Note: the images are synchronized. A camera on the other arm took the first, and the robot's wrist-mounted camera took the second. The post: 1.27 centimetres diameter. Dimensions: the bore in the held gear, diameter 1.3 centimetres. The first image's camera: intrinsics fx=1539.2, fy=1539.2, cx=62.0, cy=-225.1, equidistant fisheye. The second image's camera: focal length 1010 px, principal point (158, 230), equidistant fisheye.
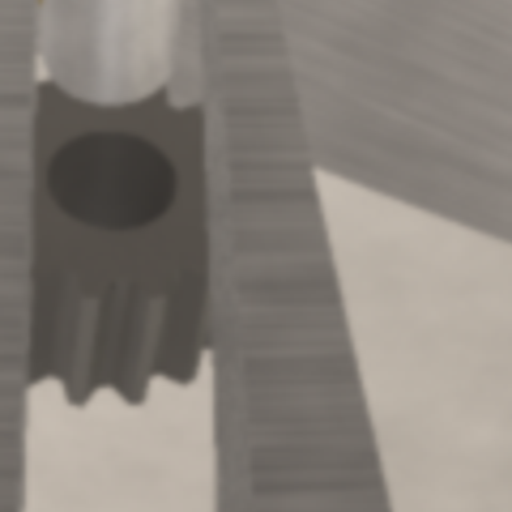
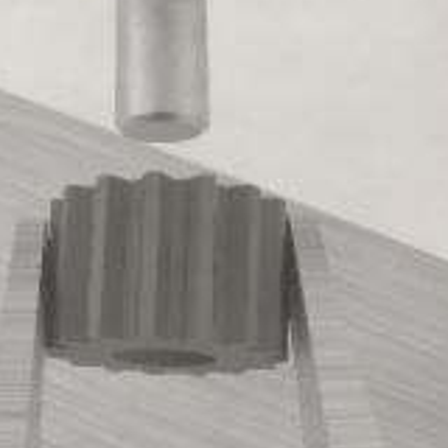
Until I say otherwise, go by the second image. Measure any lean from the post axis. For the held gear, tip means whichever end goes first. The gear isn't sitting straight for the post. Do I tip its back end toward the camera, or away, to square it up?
Away
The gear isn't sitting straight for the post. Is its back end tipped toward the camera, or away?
Toward
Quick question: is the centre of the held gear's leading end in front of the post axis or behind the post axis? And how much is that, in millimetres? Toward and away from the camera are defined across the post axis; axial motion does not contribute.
In front, 5.8 mm
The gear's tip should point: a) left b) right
a
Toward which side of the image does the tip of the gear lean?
Right
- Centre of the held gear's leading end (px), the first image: (112, 179)
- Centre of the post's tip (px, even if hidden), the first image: (108, 58)
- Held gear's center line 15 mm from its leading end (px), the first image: (99, 271)
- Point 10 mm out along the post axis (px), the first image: (105, 121)
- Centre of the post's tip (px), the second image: (162, 132)
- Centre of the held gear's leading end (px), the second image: (170, 211)
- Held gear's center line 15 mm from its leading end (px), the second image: (165, 329)
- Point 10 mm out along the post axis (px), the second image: (163, 206)
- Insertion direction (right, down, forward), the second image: [-0.01, -0.98, 0.17]
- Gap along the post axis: 11.9 mm
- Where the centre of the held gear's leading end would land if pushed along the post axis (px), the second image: (168, 120)
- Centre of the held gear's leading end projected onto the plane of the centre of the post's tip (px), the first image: (116, 106)
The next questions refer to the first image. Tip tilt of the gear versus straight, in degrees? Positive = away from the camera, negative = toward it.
+7°
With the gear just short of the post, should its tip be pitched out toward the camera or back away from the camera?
Out toward the camera
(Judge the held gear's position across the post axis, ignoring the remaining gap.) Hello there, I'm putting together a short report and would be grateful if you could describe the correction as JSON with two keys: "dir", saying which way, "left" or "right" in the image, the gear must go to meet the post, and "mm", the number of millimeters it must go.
{"dir": "left", "mm": 1.0}
